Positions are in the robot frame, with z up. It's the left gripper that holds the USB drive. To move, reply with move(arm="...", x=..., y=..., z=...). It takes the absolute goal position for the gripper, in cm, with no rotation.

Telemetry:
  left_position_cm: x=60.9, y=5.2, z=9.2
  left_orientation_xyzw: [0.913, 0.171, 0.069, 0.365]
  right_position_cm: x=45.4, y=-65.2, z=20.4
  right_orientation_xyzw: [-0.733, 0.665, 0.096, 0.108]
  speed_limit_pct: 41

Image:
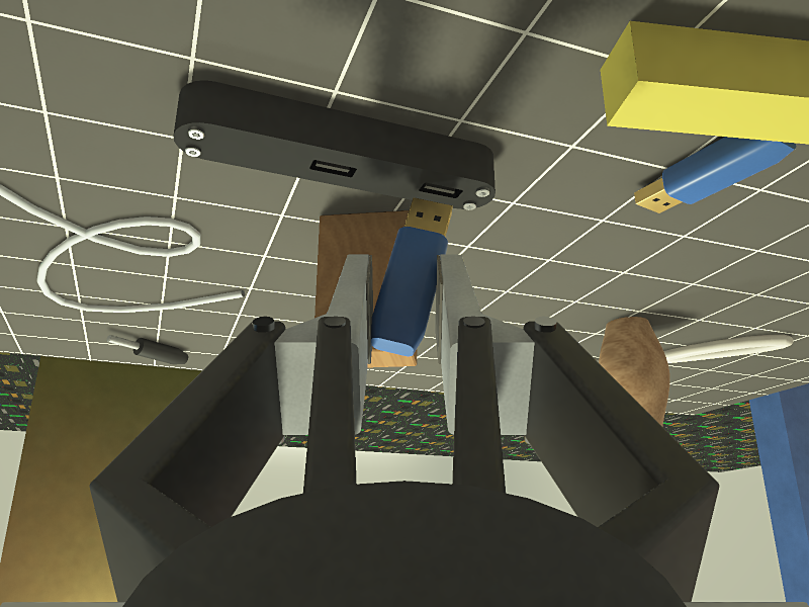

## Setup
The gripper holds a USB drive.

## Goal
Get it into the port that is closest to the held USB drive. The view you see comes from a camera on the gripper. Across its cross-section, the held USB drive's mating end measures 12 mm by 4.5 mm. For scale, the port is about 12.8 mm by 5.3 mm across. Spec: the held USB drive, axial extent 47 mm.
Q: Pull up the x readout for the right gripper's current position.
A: 45.4 cm
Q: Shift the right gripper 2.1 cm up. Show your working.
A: Now at x=45.4, y=-65.2, z=20.4
Move by x=0.0, y=0.0, z=2.1
x: 45.4 + 0.0 = 45.4
y: -65.2 + 0.0 = -65.2
z: 20.4 + 2.1 = 22.5
Answer: move(arm="right", x=45.4, y=-65.2, z=22.5)
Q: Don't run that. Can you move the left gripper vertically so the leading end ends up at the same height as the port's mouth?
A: move(arm="left", x=60.9, y=5.2, z=8.6)
